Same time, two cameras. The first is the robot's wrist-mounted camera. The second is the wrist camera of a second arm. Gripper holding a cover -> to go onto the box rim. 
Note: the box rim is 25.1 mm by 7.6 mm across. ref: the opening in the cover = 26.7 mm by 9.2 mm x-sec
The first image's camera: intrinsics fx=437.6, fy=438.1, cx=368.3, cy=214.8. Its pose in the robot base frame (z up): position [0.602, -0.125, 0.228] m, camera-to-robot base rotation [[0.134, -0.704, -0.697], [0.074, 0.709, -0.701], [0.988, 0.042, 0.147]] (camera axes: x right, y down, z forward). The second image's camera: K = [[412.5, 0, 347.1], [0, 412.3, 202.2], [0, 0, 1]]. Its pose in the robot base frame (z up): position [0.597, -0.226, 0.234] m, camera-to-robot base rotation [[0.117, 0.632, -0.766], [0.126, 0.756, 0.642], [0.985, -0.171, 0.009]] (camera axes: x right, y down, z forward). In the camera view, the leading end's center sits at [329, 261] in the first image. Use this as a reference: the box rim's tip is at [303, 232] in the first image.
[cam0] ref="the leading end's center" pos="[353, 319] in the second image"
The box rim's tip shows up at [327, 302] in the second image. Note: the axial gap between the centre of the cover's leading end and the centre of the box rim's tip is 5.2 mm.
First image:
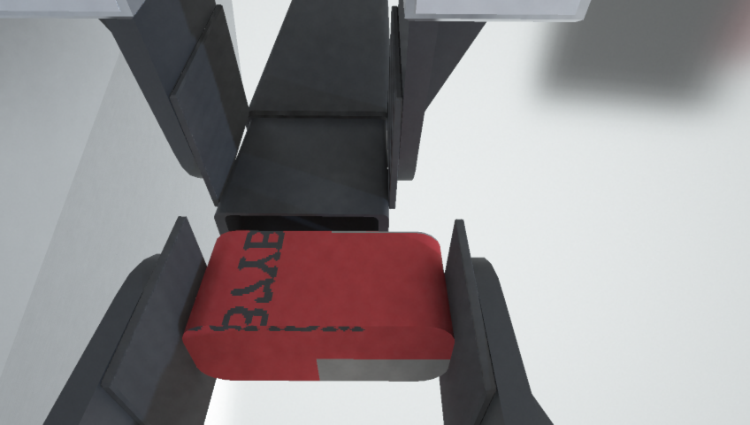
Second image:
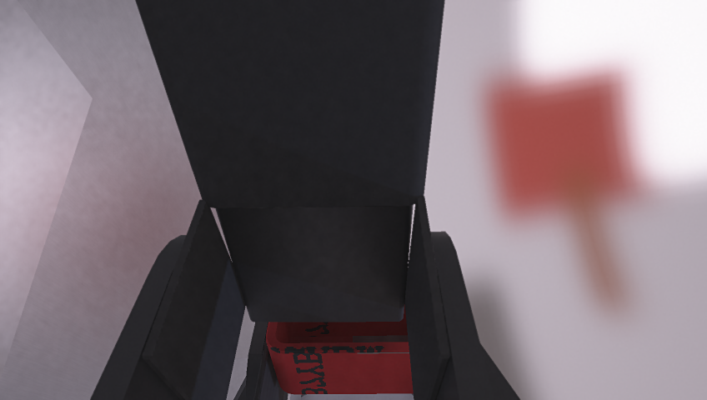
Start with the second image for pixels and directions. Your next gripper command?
Shift the cover 4 mm left. Then push it straight on.
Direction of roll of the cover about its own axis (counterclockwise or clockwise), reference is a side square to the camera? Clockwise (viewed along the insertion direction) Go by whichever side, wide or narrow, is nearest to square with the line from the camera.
Counterclockwise
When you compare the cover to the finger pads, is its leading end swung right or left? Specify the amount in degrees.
Left, 0.7°
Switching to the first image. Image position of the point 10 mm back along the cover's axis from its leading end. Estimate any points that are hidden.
[323, 323]
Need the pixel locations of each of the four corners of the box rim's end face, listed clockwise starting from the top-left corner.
[212, 212], [389, 214], [387, 249], [224, 248]
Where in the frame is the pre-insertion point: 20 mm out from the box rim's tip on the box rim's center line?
[281, 359]
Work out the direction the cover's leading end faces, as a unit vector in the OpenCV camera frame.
[0.00, -0.69, 0.72]
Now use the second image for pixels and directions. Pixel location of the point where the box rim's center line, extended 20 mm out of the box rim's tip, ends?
[333, 364]
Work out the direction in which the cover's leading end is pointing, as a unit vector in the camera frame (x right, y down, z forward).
[-0.05, -0.78, -0.63]
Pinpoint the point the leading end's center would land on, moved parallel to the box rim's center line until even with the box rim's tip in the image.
[352, 301]
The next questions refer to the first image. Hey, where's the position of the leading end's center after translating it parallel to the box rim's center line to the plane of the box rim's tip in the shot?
[332, 233]
